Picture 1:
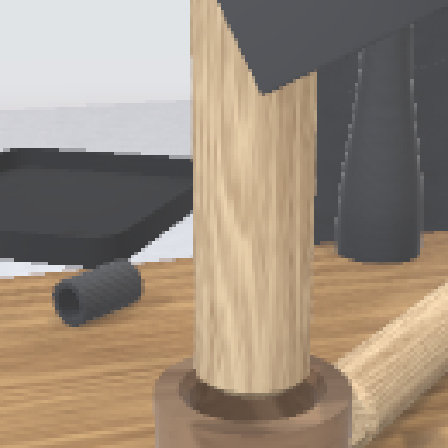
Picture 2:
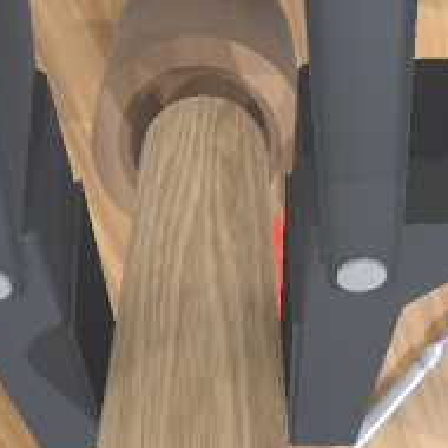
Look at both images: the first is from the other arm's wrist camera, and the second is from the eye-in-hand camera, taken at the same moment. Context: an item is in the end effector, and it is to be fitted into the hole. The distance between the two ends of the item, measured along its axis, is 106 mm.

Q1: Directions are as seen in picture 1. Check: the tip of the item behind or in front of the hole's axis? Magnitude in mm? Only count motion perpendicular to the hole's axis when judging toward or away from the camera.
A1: 1.0 mm in front
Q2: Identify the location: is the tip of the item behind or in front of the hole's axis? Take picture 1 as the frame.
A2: in front
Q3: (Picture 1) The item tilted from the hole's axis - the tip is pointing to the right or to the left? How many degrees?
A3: 0.5° left
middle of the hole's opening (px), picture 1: (252, 386)
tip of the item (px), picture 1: (252, 376)
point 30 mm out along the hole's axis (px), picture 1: (251, 247)
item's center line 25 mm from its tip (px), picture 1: (253, 260)
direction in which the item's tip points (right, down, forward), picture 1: [0.00, 0.94, 0.33]
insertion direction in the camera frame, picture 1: [0.01, 0.94, 0.33]
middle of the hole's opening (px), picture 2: (199, 147)
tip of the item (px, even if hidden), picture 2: (204, 154)
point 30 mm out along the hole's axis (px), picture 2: (196, 223)
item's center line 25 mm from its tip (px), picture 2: (202, 215)
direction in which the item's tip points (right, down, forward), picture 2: [-0.01, -0.65, 0.76]
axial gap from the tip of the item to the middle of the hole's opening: 2.8 mm
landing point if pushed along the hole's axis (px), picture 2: (204, 147)
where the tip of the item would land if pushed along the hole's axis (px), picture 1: (252, 388)
